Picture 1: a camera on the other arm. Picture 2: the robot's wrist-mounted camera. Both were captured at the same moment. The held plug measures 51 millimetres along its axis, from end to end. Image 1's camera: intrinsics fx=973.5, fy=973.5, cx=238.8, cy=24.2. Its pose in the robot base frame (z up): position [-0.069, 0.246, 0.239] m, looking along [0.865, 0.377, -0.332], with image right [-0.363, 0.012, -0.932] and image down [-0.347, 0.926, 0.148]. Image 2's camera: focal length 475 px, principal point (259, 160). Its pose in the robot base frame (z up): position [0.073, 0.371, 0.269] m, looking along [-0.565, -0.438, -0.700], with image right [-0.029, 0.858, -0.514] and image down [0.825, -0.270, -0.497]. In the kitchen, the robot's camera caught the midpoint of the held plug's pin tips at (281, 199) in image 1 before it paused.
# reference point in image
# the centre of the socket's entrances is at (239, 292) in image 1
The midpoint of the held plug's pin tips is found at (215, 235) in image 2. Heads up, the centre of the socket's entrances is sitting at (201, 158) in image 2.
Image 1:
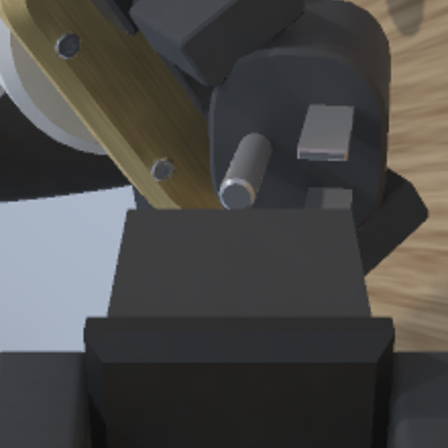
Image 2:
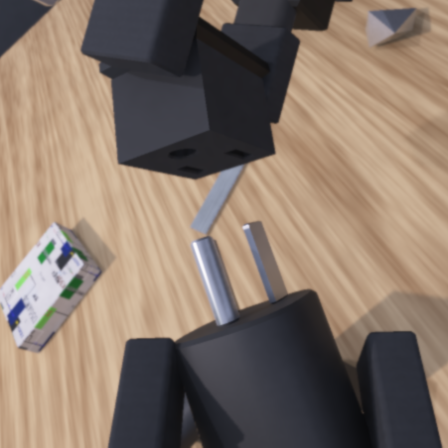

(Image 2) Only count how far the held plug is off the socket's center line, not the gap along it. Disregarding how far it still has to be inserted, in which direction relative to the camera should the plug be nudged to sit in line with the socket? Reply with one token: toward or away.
toward

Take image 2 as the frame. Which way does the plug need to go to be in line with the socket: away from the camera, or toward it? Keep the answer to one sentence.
It needs to go toward the camera.

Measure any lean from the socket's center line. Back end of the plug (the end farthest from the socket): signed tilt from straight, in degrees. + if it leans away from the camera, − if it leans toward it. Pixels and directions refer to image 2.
4°

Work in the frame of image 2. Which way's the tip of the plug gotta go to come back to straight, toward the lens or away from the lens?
Away

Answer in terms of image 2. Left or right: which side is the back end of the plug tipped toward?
Right

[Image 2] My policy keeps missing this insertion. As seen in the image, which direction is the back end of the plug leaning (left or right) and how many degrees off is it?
Right, 11 degrees

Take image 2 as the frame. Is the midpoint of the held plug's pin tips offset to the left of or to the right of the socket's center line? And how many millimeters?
right, 1 mm

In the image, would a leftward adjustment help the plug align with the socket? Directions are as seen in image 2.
Yes

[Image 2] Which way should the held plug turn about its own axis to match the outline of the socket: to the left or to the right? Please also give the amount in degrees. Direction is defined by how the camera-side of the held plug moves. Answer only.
left, 1 deg
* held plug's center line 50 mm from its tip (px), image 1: (316, 80)
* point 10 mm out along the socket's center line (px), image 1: (239, 241)
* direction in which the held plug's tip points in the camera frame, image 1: [-0.16, 0.25, -0.95]
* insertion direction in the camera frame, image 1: [0.00, 0.38, -0.93]
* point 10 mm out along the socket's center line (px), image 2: (207, 205)
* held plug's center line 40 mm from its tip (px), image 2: (283, 428)
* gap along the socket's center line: 15 mm
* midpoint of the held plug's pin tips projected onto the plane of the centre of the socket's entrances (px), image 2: (206, 166)
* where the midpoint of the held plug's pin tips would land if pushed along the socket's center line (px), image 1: (286, 272)

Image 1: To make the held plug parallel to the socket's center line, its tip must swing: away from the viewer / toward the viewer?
away

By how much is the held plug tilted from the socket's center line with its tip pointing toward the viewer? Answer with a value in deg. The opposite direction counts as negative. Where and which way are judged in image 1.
8
